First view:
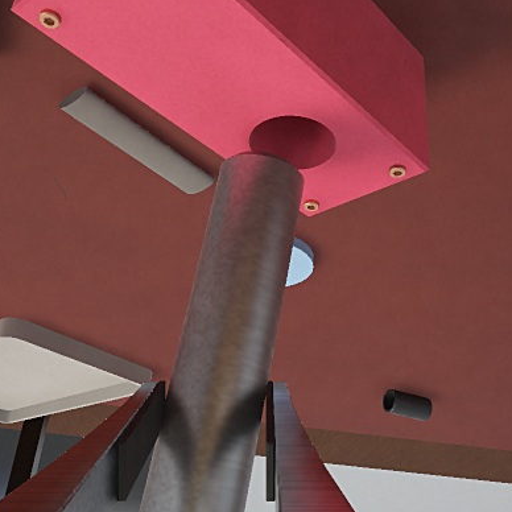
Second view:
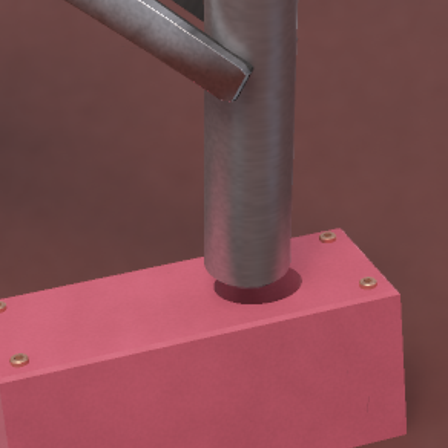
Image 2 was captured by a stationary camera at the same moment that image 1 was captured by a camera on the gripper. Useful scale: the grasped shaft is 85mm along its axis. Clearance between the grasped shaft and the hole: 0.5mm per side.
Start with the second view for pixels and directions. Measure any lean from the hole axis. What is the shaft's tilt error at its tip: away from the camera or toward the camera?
The tip is off by 9° away from the camera.
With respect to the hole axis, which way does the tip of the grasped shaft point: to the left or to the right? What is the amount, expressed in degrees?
left, 5 deg
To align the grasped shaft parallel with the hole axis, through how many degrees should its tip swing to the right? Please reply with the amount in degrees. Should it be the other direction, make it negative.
+5
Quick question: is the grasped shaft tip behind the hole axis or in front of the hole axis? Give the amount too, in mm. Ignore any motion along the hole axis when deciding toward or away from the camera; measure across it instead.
in front, 5.6 mm
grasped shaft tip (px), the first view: [264, 168]
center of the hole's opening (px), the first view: [292, 144]
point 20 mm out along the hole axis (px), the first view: [287, 218]
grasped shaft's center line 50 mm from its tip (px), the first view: [218, 388]
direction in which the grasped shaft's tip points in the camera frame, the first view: [0.18, -0.91, 0.38]
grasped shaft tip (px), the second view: [247, 268]
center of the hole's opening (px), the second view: [257, 283]
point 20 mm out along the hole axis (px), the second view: [251, 203]
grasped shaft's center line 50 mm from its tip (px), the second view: [249, 73]
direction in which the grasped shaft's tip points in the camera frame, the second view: [-0.02, 0.86, 0.51]
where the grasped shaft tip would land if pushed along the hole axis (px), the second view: [249, 295]
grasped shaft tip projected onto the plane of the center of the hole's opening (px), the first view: [266, 144]
